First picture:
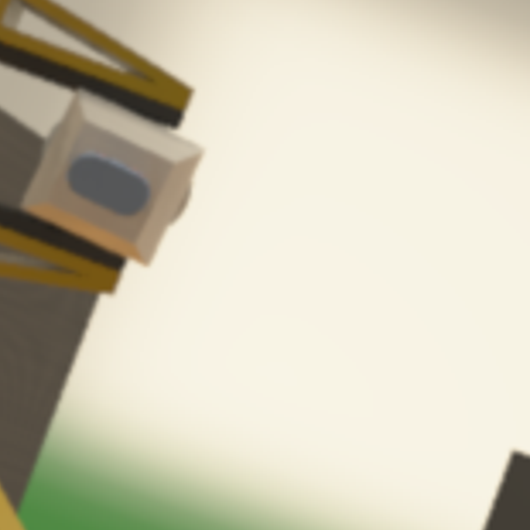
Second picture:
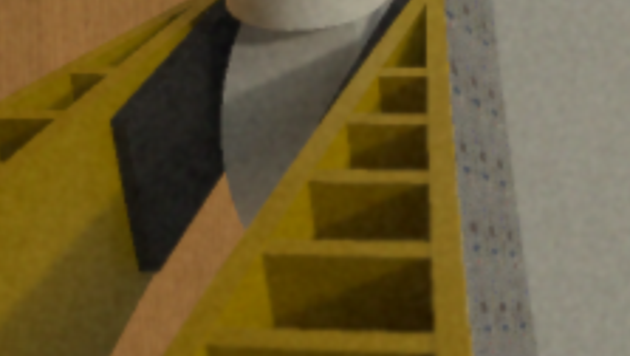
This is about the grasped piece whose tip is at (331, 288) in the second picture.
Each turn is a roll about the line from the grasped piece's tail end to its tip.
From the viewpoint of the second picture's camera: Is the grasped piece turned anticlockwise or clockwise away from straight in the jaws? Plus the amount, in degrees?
anticlockwise, 4.5 degrees
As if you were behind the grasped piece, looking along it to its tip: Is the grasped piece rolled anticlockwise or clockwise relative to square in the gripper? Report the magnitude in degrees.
anticlockwise, 4.5 degrees
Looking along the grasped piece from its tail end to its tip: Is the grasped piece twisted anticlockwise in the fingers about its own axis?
yes
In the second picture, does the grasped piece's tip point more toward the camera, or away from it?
away
